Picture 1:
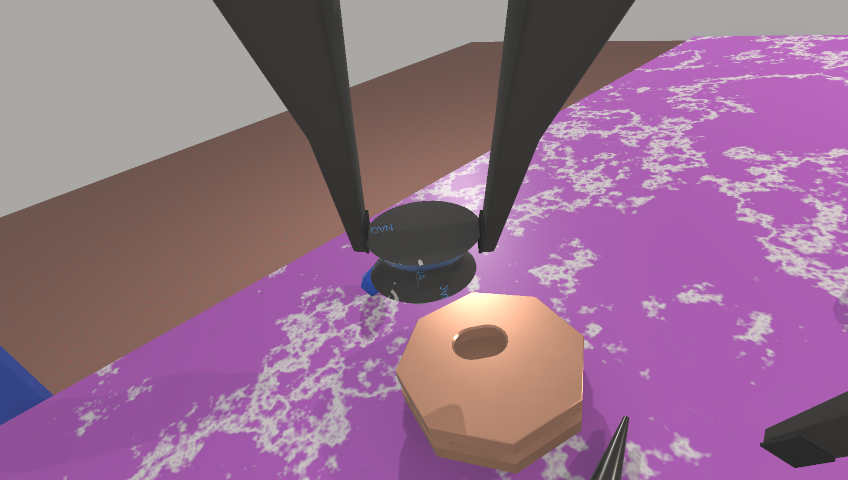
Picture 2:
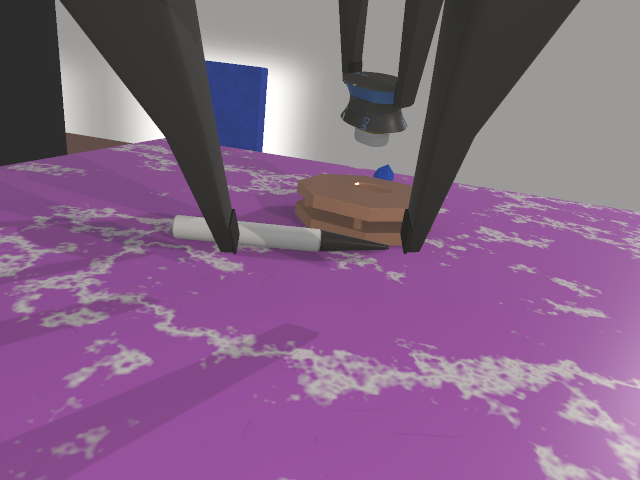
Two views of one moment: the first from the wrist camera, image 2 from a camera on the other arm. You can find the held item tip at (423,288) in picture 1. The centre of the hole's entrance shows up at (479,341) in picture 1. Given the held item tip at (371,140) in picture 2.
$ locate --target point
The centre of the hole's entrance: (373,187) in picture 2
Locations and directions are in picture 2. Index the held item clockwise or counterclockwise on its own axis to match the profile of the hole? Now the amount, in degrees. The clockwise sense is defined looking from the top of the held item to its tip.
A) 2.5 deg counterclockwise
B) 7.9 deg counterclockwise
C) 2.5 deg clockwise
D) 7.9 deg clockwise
D

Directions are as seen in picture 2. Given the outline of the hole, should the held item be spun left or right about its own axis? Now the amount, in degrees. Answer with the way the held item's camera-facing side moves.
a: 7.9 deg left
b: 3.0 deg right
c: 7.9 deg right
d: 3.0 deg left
a

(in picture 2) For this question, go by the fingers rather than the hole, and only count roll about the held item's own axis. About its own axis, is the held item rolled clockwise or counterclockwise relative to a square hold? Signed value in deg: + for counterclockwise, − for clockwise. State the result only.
13.7

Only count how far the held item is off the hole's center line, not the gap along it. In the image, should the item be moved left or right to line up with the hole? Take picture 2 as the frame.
Right

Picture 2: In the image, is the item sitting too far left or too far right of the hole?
Left

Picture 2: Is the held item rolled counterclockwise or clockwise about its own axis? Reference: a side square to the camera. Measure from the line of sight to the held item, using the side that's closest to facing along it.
Clockwise

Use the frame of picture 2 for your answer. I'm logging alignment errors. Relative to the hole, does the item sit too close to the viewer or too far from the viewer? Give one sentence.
It sits too far from the viewer.

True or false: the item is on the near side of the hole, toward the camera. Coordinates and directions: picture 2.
False

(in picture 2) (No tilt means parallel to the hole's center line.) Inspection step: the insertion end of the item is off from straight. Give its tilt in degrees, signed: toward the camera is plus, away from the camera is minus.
-16.9°

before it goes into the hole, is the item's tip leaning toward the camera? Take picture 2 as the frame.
no

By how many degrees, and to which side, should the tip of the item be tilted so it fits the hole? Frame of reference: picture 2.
2.6° to the left

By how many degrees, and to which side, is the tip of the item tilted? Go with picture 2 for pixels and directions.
2.6° to the right

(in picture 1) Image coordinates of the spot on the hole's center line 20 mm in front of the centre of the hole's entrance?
(475,311)

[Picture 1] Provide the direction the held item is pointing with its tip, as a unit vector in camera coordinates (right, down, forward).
[0.00, 0.68, 0.73]

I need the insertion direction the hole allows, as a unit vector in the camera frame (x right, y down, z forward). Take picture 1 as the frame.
[0.18, 0.82, 0.55]

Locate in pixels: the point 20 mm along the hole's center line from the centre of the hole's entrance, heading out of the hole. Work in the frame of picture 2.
(378,157)

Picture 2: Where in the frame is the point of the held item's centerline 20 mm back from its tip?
(374,112)

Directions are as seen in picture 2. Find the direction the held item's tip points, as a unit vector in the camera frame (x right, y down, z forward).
[-0.03, 0.80, 0.59]

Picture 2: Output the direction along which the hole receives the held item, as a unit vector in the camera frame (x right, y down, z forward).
[-0.12, 0.93, 0.34]

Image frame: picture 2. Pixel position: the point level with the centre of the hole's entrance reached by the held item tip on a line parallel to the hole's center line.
(365,178)

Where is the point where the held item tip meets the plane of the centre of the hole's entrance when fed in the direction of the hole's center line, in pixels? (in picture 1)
(433,327)

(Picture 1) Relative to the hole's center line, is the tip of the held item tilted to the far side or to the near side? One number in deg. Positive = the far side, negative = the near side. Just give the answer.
14.6

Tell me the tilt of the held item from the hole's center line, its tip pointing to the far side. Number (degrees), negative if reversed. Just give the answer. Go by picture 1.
14.6

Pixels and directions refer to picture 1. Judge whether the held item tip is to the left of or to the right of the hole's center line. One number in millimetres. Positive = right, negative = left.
-21.5
